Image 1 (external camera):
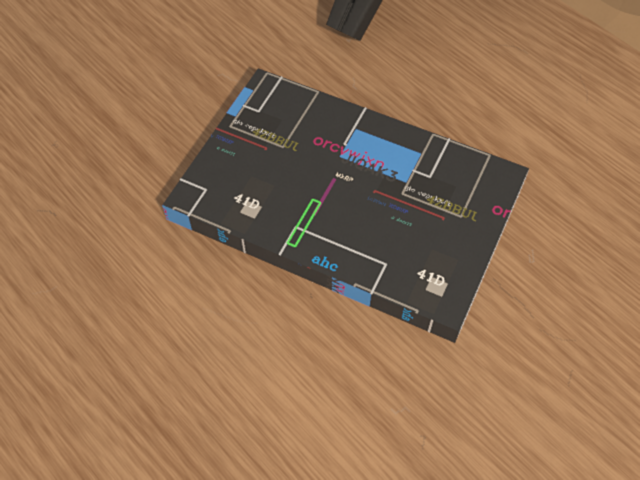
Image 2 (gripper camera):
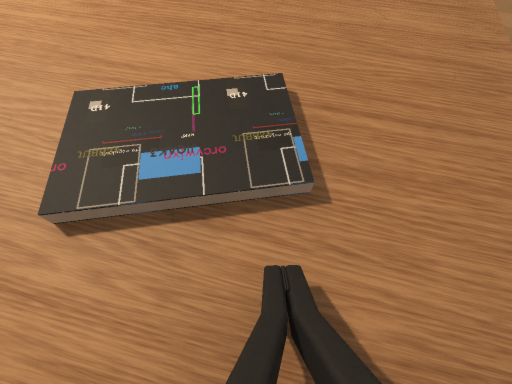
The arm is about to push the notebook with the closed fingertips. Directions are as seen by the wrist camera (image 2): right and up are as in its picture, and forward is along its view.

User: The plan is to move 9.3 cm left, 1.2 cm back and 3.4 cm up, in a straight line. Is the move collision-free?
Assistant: Yes

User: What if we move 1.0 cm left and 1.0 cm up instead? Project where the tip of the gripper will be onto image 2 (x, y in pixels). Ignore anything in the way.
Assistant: [259, 254]

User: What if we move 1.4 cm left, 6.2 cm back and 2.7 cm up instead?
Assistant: [239, 245]

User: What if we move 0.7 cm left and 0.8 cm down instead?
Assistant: [265, 298]
